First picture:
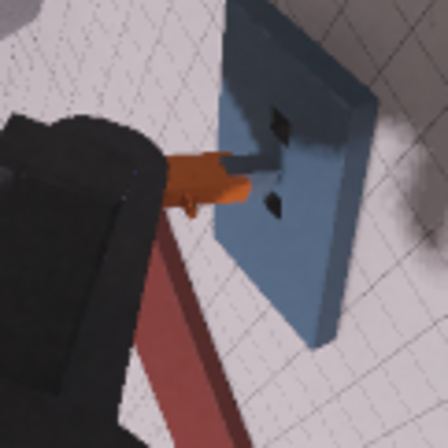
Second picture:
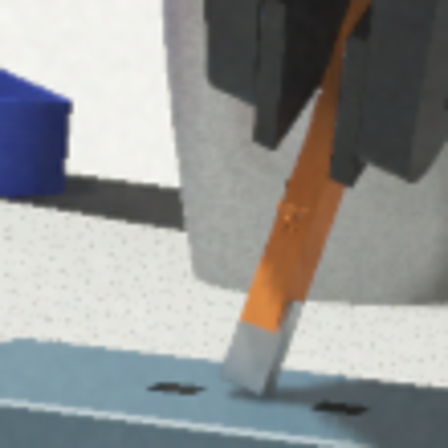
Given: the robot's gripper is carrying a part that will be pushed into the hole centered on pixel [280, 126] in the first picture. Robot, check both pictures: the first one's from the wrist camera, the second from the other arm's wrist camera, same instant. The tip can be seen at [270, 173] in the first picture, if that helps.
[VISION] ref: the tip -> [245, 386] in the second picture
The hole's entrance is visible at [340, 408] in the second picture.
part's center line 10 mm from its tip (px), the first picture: [210, 178]
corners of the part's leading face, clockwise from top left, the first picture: [267, 153], [280, 171], [272, 193], [260, 175]
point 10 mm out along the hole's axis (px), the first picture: [221, 149]
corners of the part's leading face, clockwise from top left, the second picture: [217, 377], [230, 377], [272, 394], [260, 394]
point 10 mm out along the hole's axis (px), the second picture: [349, 292]
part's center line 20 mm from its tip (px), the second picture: [322, 170]
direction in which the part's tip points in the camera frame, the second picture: [-0.33, 0.93, -0.17]
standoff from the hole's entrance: 0.9 mm
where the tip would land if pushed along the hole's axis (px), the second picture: [244, 396]
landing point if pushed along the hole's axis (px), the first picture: [274, 171]
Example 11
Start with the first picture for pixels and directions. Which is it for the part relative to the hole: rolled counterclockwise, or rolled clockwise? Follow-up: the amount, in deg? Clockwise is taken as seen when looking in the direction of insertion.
Hard to tell from this view: somewhere between 15.0° clockwise and 19.0° counterclockwise. A closer look or another angle would help.
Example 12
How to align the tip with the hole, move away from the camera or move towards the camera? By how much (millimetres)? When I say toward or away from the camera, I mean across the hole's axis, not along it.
towards, 6.7 mm
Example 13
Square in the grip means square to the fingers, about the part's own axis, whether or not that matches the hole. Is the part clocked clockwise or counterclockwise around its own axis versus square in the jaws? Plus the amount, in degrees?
Hard to tell from this view: probably between 7.0° clockwise and 26.0° counterclockwise. A closer look or another angle would help.
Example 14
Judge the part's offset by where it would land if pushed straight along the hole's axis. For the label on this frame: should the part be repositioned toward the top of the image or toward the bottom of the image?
Top
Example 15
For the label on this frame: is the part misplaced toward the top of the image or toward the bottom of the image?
Bottom
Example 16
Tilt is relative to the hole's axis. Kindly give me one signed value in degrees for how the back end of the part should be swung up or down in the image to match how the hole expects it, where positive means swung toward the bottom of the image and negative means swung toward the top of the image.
+15.5°
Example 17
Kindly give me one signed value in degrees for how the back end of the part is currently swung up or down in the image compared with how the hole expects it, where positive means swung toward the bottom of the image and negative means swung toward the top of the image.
-15.5°
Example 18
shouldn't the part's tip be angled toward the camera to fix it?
yes
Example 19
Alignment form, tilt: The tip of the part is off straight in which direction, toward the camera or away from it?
The tip is off straight by 4.3° away from the camera.
